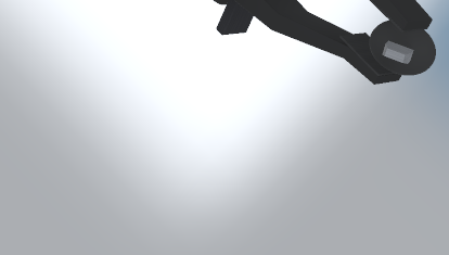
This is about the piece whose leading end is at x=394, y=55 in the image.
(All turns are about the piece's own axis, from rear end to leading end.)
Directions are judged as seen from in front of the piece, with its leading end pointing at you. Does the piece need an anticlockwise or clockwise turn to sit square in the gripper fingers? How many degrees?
clockwise, 11 deg
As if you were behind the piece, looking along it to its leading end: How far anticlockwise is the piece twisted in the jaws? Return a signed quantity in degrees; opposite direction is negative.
-11
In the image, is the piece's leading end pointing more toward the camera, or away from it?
toward
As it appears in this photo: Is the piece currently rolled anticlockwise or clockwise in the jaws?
anticlockwise
